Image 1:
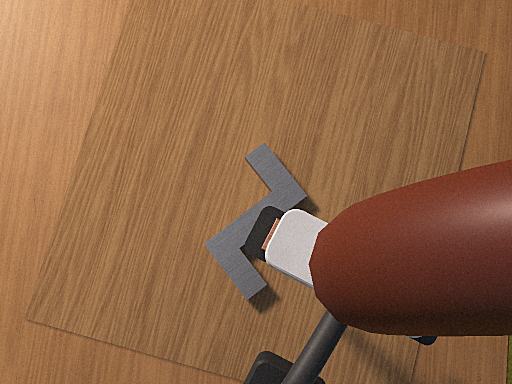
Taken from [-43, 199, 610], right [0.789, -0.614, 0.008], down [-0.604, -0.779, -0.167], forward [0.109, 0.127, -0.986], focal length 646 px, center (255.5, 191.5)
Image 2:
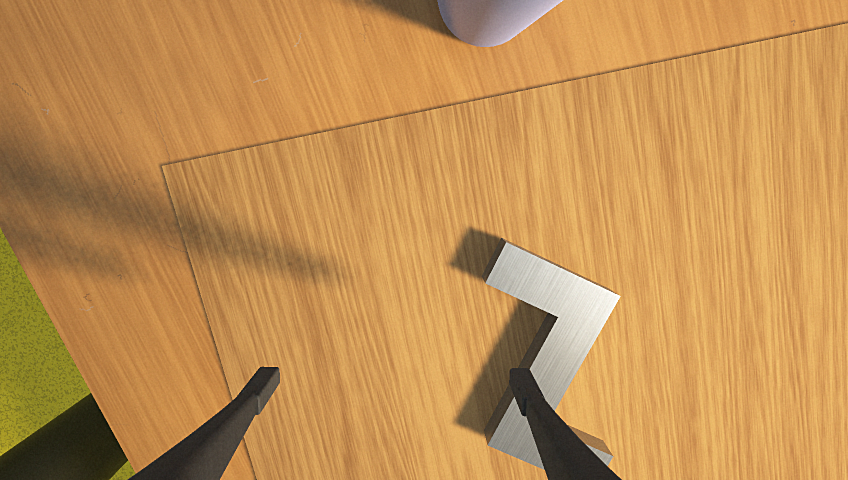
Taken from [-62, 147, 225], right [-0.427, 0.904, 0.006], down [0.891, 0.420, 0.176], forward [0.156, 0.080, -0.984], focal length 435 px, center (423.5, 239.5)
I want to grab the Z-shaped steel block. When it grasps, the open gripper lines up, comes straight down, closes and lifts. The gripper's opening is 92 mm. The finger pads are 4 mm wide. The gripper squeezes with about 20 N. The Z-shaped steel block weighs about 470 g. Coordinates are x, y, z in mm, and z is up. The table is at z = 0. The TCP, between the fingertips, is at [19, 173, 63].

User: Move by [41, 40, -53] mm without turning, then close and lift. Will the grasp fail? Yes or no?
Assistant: Yes

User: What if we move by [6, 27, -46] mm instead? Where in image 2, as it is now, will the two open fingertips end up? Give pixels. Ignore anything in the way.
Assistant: [353, 363] and [532, 364]
